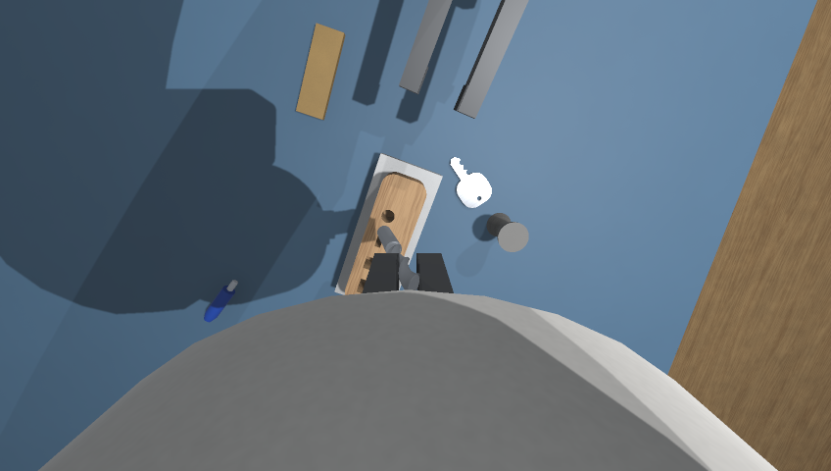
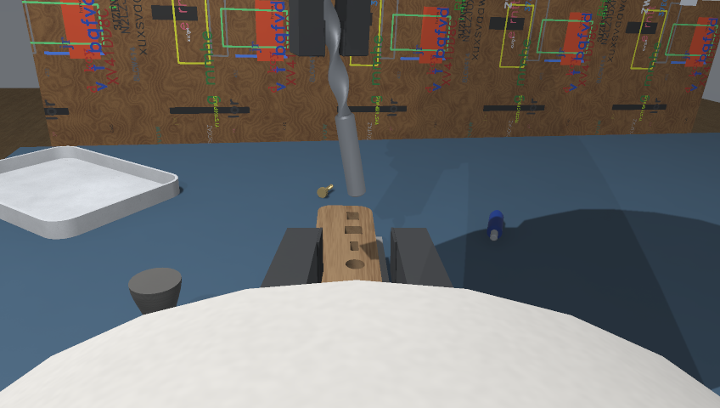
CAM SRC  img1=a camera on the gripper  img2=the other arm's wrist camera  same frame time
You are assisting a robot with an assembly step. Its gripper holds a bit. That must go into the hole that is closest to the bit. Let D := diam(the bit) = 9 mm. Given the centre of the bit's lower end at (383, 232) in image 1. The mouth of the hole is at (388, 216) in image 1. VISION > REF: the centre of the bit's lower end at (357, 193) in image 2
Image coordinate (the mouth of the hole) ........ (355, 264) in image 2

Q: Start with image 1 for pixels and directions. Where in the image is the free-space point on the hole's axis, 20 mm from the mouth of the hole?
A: (386, 221)
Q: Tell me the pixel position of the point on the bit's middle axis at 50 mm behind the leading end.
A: (396, 254)
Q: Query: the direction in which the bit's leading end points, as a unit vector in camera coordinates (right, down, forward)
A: [-0.20, -0.25, 0.95]
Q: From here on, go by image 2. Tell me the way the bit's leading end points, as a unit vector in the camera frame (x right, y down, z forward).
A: [0.15, 0.88, 0.45]
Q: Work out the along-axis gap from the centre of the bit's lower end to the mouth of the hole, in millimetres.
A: 38.0 mm
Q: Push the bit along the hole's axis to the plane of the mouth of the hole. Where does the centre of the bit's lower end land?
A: (354, 261)
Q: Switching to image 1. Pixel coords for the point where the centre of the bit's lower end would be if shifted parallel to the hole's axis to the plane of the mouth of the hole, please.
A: (387, 220)
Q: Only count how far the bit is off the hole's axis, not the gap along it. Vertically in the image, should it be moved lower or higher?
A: Higher
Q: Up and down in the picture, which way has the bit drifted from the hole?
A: Down
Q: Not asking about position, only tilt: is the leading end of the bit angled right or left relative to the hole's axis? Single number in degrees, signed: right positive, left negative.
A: -11
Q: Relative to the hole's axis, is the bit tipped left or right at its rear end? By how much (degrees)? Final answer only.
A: right, 11°
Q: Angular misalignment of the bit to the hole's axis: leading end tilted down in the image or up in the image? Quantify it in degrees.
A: 0°
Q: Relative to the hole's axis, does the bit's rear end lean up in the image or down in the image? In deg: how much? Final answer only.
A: 0°
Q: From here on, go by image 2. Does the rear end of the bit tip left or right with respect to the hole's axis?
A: left
